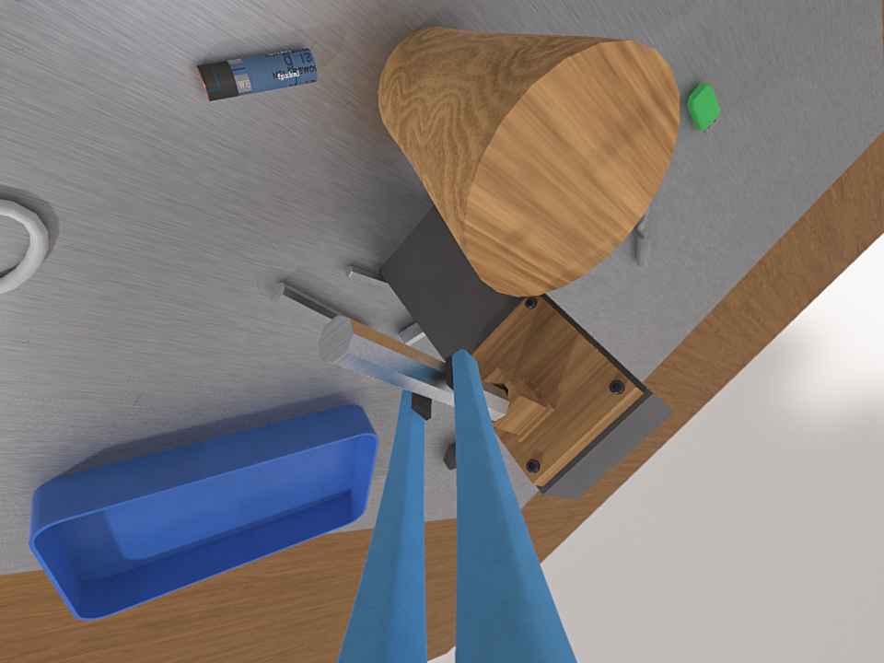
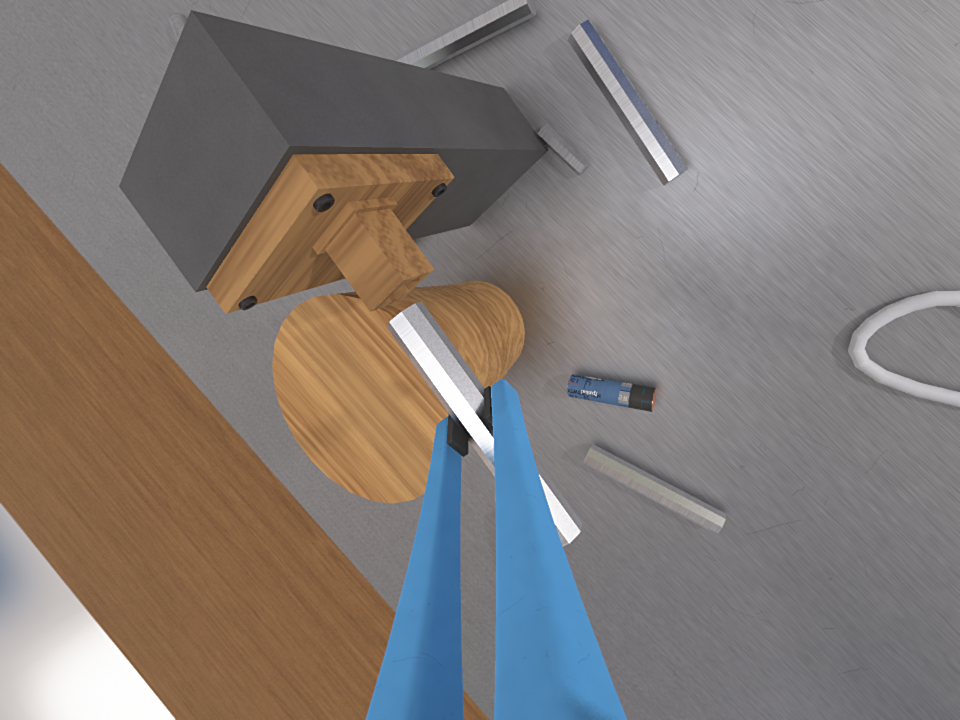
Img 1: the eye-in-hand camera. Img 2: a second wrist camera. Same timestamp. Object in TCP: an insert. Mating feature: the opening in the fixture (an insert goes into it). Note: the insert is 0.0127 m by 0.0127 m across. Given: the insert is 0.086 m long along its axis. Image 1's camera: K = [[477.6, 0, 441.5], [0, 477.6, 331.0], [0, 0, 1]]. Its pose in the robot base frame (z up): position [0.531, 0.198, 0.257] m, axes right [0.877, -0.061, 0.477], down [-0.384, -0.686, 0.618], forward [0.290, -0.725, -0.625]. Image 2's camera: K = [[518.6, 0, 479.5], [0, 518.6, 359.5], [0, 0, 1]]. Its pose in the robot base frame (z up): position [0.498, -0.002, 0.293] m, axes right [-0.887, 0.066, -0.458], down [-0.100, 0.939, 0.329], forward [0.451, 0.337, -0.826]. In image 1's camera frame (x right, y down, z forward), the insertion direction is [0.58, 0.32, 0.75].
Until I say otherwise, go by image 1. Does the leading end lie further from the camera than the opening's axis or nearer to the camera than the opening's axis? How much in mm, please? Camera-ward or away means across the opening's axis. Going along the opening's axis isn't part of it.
Nearer, 6.2 mm
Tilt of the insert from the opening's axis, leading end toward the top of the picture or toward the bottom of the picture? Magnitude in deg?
0°
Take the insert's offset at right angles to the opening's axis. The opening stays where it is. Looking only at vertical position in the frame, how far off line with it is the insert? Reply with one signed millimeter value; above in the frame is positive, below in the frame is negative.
-3.1 mm
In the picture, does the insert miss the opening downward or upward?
It misses downward in the picture.
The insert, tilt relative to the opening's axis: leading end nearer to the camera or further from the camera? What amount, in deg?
0°
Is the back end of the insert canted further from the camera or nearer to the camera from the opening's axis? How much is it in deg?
0°
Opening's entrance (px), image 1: (494, 395)
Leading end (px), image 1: (494, 404)
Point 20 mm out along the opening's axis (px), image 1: (469, 384)
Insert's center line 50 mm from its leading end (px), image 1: (418, 372)
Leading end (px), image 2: (404, 314)
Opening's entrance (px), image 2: (403, 290)
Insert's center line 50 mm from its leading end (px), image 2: (497, 442)
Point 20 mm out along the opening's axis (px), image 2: (438, 340)
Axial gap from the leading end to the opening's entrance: 7.4 mm
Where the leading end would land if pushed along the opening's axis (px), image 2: (390, 295)
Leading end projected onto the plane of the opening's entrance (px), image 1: (503, 407)
